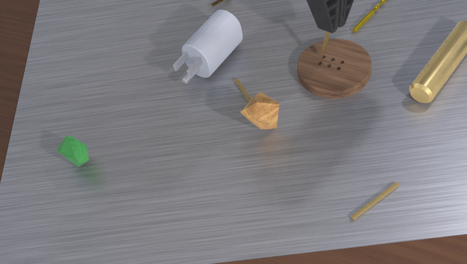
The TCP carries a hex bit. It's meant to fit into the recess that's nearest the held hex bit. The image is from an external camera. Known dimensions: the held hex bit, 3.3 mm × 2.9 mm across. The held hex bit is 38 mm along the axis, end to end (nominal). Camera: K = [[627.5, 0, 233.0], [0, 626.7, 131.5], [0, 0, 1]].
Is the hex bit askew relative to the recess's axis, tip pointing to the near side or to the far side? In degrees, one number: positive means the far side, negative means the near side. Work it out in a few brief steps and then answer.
If it were straight, the hex bit would be seen about 45° from end-on
It's seen about 54° from end-on
Its back end leans 54 - 45 = 9° to the far side, so its tip points to the near side
=> -9

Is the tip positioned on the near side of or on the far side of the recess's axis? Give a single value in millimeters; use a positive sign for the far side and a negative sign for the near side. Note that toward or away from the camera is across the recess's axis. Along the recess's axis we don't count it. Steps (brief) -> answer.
Tip at (323, 53), recess at (323, 56)
Gap along the axis ≈ 6.1 mm
Pushed straight in, it lands at (323, 59)
Its miss has a component of 2.2 px to the near side
Scale that way ≈ 0.97 px/mm
Offset = 2.2 / 0.97 = 2.3 mm
=> -2.3

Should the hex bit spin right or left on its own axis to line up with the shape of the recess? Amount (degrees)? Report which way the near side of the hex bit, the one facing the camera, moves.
Hard to tell from this view: somewhere between 10° left and 62° right. I'd look again from closer, or from another side.

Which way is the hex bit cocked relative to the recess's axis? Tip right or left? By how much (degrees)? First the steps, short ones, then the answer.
Tip at (323, 53)
10 mm back along its center line: (325, 41)
If it were straight, that would be at (323, 43)
The difference has a component of 2.8 px right
At about 1.42 px/mm, that's 2.8 / 1.42 = 2.0 mm
Its back end leans asin(2.0 / 10) = 12° that way, so its tip points left
=> left, 12°

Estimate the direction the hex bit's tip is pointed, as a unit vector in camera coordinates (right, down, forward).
[-0.06, 0.71, 0.70]
